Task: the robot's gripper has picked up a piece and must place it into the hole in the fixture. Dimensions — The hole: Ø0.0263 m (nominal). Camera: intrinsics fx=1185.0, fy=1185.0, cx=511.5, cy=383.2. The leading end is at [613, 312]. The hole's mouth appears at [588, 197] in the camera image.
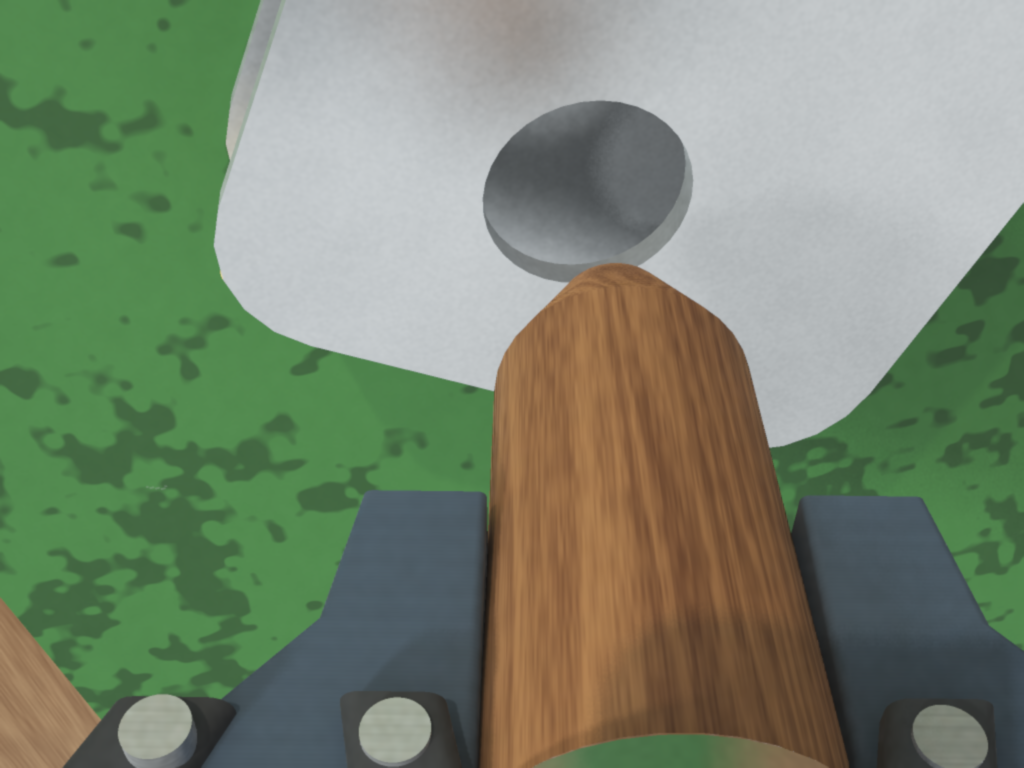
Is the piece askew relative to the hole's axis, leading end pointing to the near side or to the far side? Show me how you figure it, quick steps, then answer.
Leading end at [613, 312]
50 mm back along its center line: [651, 689]
If it were straight, that would be at [736, 722]
The difference has a component of 46.1 px to the near side
At about 7.41 px/mm, that's 46.1 / 7.41 = 6.2 mm
Its back end leans asin(6.2 / 50) = 7° that way, so its leading end points to the far side
Answer: Far side
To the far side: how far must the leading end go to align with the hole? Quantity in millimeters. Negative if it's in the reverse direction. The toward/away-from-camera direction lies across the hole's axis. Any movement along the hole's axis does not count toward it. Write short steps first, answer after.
Leading end at [613, 312], hole at [588, 197]
Gap along the axis ≈ 25.5 mm
Pushed straight in, it lands at [575, 183]
Its miss has a component of 16.7 px to the near side
Scale that way ≈ 6.83 px/mm
Offset = 16.7 / 6.83 = 2.4 mm
Answer: 2.4
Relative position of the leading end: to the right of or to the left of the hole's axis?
Left
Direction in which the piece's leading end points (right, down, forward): [0.01, -0.59, 0.80]
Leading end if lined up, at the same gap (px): [628, 325]
